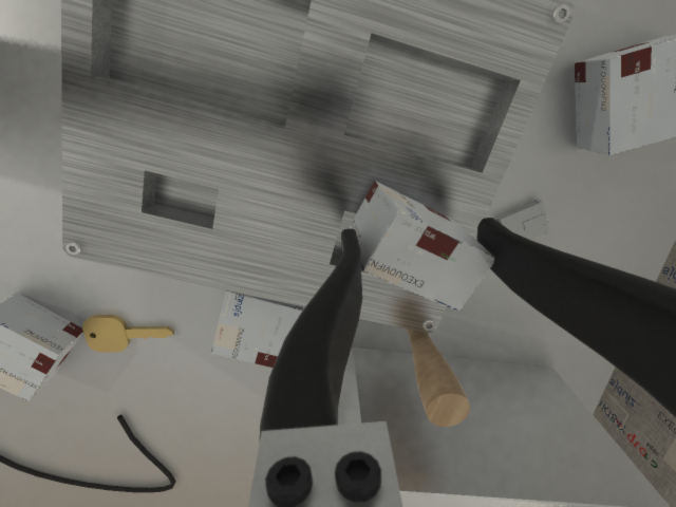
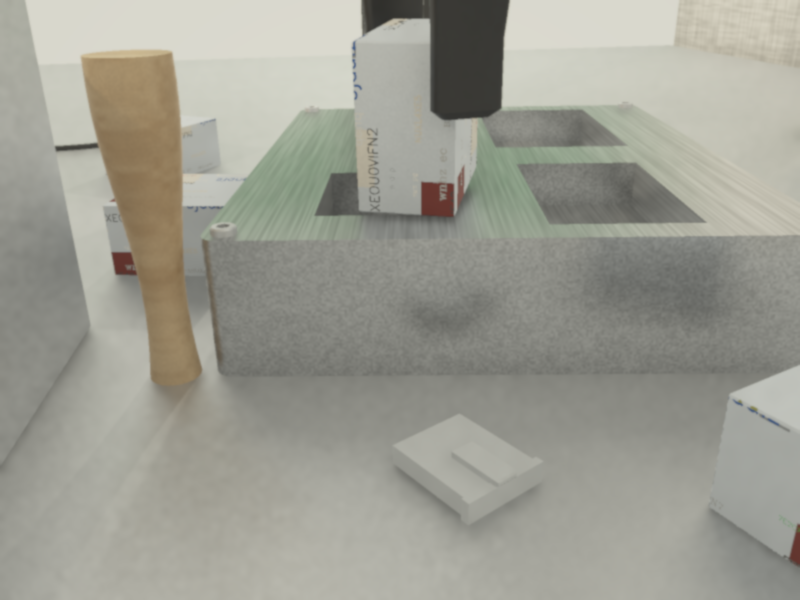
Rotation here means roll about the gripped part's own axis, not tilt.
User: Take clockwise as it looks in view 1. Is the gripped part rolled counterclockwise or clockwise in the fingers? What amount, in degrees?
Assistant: Clockwise, 31.2°
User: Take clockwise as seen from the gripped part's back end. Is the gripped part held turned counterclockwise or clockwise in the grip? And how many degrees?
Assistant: Clockwise, 31.2°
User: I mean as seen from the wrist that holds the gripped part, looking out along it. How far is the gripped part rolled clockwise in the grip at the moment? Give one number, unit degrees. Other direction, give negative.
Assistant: 31.2
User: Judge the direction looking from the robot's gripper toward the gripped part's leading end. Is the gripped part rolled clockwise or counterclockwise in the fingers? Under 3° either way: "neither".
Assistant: Clockwise
